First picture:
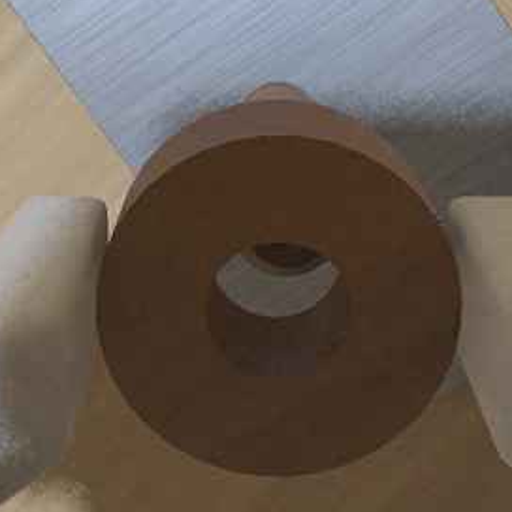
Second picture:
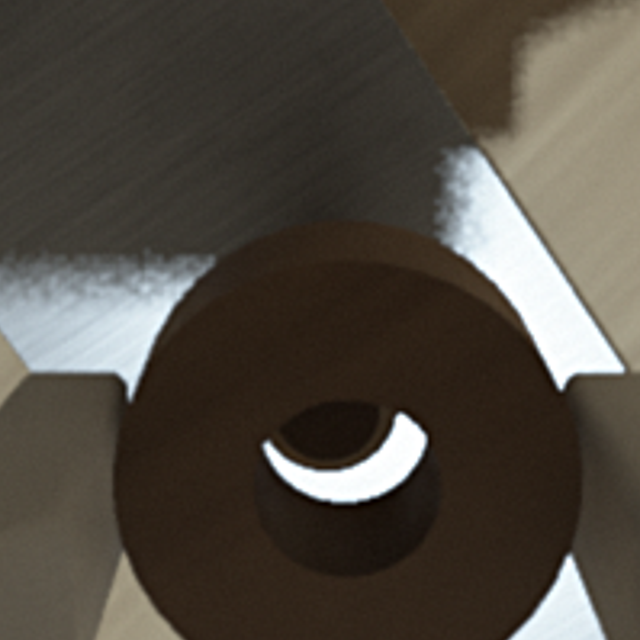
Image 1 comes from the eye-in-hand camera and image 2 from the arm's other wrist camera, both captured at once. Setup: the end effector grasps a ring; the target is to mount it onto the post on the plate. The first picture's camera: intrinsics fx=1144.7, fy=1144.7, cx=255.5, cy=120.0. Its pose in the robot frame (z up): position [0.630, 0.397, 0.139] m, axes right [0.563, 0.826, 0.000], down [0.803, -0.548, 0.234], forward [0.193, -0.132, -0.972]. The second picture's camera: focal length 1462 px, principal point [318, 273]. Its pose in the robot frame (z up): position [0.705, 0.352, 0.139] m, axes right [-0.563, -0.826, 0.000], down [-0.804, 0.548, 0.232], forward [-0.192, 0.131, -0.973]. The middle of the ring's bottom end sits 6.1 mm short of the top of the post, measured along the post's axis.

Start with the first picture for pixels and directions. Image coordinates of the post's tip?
[287, 229]

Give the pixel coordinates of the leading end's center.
[276, 256]

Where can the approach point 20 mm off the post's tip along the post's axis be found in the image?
[292, 293]

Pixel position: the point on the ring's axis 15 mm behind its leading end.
[278, 309]

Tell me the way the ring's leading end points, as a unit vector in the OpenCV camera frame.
[0.00, -0.24, 0.97]

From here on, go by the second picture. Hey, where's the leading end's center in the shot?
[344, 422]

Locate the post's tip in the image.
[327, 412]

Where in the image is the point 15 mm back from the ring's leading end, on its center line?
[347, 485]

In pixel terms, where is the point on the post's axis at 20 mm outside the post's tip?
[329, 494]

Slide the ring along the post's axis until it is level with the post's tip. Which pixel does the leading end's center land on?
[343, 400]

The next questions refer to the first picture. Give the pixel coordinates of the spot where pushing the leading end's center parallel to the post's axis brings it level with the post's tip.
[275, 238]

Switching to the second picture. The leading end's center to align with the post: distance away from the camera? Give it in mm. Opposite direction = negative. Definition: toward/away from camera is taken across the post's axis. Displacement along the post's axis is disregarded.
1

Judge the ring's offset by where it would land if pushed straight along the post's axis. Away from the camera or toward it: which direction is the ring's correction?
Away from the camera.
